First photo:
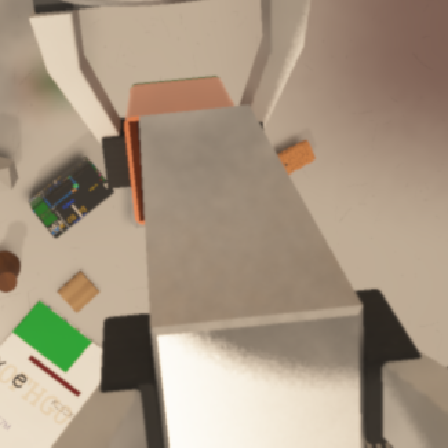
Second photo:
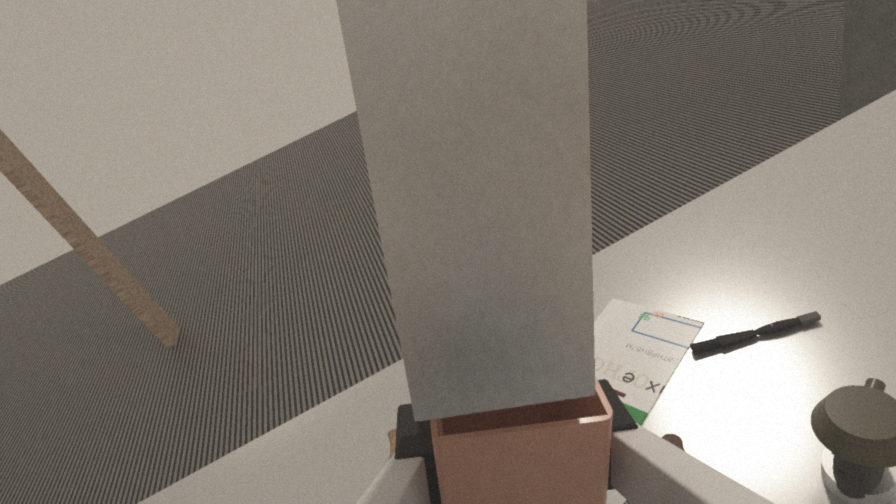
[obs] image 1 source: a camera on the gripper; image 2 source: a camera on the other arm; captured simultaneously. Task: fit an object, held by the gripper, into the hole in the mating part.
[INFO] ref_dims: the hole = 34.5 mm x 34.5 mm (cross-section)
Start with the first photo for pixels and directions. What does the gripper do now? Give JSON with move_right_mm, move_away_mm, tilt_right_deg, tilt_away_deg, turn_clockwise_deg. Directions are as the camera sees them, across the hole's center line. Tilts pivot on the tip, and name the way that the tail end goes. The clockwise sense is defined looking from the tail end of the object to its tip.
{"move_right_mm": -4.1, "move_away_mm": 3.4, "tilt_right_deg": -1, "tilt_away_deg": -5, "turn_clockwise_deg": 0}

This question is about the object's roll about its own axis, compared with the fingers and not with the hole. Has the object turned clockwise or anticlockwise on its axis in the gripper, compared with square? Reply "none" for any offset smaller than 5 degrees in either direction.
none
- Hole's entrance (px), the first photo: (186, 166)
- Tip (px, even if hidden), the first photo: (198, 160)
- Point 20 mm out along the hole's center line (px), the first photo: (189, 186)
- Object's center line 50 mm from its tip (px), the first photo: (217, 234)
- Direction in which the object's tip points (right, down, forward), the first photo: [-0.03, -0.29, 0.96]
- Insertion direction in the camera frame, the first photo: [0.00, -0.21, 0.98]
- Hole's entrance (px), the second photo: (507, 369)
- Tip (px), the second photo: (492, 360)
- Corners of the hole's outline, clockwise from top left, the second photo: (430, 334), (561, 318), (608, 414), (437, 436)
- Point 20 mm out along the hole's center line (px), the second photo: (503, 296)
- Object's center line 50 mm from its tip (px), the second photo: (467, 130)
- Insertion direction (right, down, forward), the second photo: [0.09, 0.89, 0.45]
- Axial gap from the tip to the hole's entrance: 6.1 mm
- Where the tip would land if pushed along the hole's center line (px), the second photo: (493, 382)
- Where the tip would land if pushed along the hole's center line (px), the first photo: (196, 154)

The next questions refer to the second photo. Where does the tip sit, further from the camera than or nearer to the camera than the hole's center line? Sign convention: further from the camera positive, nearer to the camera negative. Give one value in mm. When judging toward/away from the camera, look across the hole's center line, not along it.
-4.2

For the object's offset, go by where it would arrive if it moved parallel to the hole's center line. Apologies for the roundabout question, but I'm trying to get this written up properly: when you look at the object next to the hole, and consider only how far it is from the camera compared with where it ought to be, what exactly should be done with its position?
Move it farther from the camera

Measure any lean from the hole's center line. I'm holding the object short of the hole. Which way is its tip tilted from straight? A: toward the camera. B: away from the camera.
A

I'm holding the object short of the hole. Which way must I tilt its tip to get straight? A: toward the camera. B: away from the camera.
B
